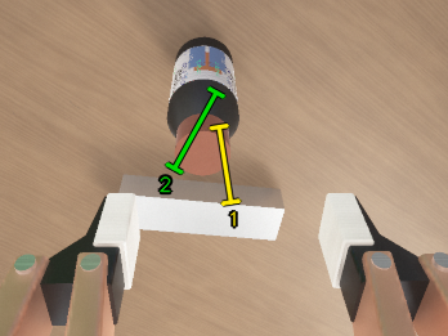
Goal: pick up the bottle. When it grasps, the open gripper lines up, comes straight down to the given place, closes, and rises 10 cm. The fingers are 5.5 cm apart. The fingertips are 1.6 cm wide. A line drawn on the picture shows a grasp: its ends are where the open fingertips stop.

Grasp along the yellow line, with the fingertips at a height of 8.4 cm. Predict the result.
A finger hits the bottle on the way in.
